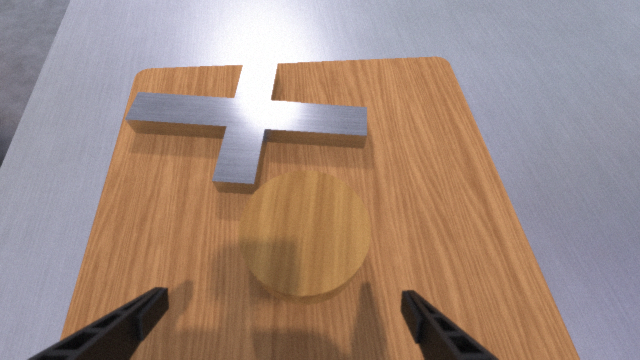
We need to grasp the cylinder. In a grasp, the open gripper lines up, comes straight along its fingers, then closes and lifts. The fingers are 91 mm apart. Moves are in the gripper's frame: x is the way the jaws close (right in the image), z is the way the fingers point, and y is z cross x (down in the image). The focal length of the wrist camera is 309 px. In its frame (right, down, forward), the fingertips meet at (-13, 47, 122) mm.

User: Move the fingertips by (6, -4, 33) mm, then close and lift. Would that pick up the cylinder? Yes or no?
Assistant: No

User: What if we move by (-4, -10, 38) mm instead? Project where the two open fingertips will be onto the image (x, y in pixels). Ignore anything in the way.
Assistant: (194, 238) and (373, 240)

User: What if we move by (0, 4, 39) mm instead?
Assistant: (204, 262) and (379, 265)

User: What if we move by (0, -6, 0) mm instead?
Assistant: (168, 283) and (401, 286)
